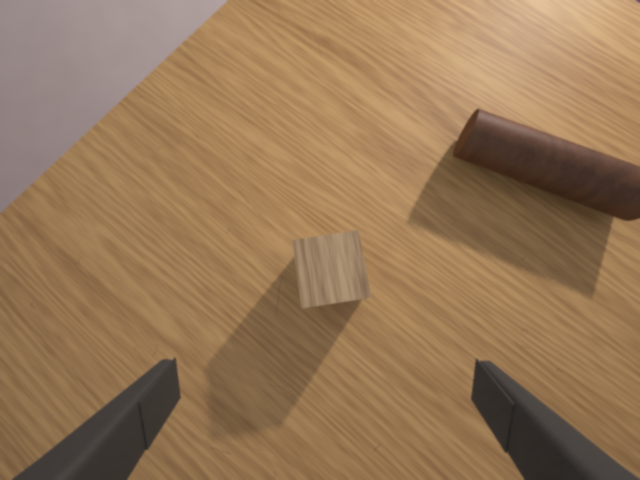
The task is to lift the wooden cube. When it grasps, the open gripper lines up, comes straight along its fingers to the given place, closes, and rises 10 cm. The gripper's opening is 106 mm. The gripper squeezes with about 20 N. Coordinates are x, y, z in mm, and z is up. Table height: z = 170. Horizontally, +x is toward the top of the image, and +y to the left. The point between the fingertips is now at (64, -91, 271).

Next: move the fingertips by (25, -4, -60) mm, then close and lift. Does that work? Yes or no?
No

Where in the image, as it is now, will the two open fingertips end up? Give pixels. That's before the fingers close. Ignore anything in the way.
(239, 306) and (424, 306)

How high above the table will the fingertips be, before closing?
41 mm
